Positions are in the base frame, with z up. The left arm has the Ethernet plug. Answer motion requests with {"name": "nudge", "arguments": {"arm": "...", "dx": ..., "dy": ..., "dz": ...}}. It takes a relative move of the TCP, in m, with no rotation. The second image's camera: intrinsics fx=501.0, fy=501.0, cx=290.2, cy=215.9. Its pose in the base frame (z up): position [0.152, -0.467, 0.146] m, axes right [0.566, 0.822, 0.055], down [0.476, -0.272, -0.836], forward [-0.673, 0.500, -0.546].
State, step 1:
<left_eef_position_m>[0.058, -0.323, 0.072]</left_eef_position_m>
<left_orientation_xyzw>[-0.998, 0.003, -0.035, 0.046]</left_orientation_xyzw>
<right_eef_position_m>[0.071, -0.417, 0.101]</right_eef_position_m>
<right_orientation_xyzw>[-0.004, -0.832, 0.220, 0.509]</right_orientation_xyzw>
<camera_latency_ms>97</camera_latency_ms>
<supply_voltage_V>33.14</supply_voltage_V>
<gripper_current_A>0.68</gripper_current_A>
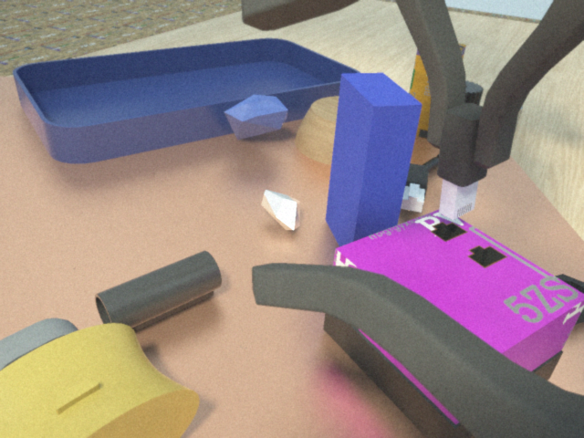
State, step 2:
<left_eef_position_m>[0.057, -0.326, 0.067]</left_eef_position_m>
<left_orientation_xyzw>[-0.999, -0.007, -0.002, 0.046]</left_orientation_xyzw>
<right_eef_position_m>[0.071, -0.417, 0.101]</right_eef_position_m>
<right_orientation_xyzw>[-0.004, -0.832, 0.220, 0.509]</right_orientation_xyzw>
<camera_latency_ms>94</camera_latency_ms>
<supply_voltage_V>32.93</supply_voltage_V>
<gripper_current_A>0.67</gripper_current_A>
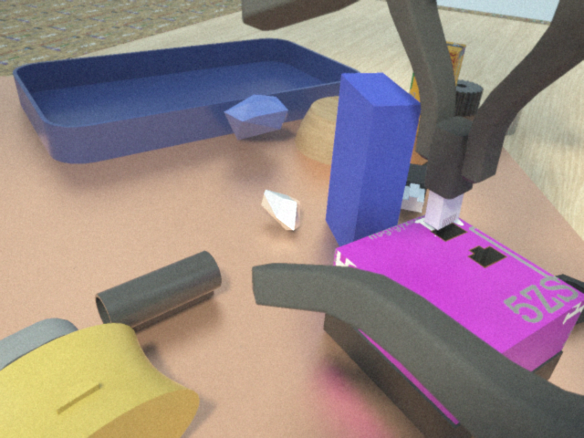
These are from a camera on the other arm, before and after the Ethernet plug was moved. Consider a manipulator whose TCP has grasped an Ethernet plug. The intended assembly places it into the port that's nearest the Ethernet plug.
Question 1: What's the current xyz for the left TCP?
[0.057, -0.326, 0.067]
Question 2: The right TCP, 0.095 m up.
{"name": "nudge", "arguments": {"arm": "right", "dx": 0.000, "dy": 0.000, "dz": 0.095}}
